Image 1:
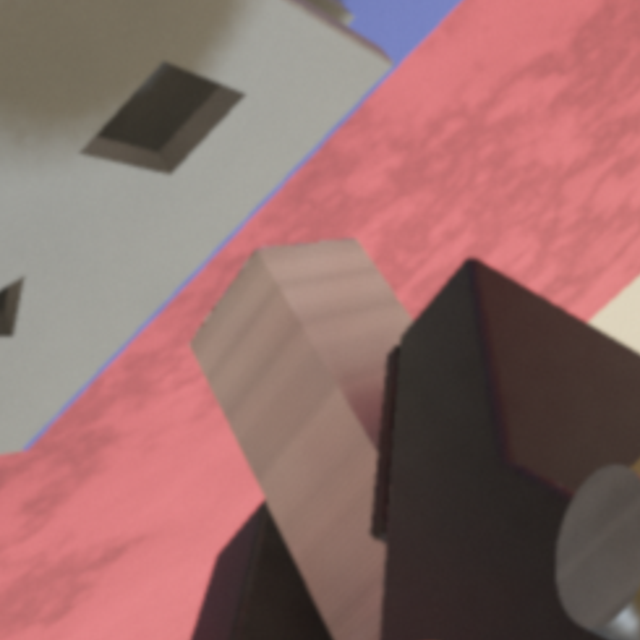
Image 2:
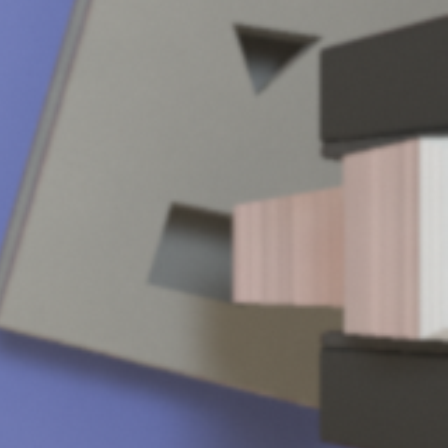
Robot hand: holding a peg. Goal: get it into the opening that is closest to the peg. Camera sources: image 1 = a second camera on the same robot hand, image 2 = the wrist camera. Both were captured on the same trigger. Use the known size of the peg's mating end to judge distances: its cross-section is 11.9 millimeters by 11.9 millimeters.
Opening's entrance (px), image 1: (167, 122)
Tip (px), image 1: (272, 283)
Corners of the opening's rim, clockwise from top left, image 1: (163, 60), (246, 94), (170, 175), (78, 153)
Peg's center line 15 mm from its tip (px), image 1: (360, 433)
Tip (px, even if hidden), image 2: (288, 253)
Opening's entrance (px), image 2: (207, 253)
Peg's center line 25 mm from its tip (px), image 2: (439, 244)
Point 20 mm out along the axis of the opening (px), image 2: (282, 247)
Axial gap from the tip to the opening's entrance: 22 mm
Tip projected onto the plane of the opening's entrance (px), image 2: (205, 258)
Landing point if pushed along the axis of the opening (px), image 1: (172, 116)
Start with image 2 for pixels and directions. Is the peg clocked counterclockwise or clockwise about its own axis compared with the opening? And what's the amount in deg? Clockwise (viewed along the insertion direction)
Counterclockwise, 15°
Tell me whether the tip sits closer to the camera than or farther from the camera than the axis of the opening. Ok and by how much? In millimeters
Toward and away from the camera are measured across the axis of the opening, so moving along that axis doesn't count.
0 mm
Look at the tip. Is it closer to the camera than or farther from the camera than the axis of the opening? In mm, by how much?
0 mm
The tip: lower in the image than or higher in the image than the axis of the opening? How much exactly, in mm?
Lower, 1 mm
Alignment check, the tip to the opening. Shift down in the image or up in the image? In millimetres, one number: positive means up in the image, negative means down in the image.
1
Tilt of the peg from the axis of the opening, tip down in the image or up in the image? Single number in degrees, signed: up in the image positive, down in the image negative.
0
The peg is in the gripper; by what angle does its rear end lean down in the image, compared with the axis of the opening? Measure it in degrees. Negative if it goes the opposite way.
0
